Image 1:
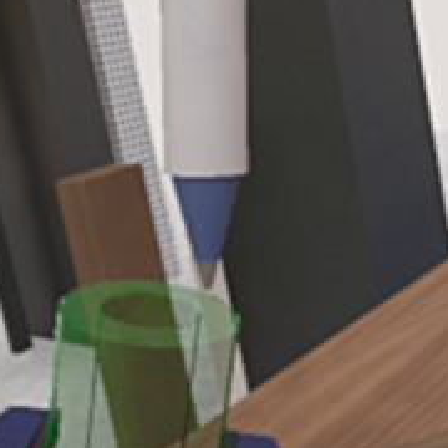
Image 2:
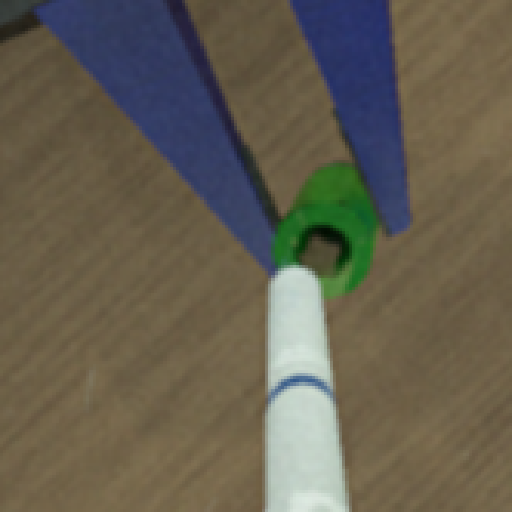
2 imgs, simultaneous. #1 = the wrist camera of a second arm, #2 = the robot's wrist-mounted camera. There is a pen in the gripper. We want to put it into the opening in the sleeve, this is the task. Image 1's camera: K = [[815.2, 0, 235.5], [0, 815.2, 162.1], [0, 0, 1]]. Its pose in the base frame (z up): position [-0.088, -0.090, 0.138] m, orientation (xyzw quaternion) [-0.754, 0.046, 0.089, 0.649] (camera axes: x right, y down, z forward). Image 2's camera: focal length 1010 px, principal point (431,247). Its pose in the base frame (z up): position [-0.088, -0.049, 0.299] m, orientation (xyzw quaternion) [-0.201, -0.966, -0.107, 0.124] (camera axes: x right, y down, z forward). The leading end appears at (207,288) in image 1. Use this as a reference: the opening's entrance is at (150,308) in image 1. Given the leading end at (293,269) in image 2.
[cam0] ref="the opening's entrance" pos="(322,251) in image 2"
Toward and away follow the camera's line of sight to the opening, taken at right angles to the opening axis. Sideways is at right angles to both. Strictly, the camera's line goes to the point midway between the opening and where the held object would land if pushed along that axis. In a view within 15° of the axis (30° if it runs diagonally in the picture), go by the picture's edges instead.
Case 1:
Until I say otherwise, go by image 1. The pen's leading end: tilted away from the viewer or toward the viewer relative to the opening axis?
Toward
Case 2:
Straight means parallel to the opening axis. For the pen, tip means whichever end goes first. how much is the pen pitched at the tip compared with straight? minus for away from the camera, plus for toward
+5°
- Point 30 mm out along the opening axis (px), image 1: (181,26)
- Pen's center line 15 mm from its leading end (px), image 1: (204,149)
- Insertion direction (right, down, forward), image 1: [-0.12, 0.98, 0.16]
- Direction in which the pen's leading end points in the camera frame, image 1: [0.01, 1.00, 0.08]
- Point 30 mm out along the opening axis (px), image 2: (301,304)
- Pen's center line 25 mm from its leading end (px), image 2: (296,316)
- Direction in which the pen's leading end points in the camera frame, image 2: [-0.15, -0.29, 0.94]
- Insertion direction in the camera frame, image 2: [0.01, -0.28, 0.96]
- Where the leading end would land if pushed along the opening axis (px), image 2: (295,264)
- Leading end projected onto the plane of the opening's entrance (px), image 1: (204,313)
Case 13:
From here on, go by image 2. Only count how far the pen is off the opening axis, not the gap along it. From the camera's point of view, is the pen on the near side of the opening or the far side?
The far side.
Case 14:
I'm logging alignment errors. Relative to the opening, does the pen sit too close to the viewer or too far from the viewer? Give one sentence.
It sits too far from the viewer.
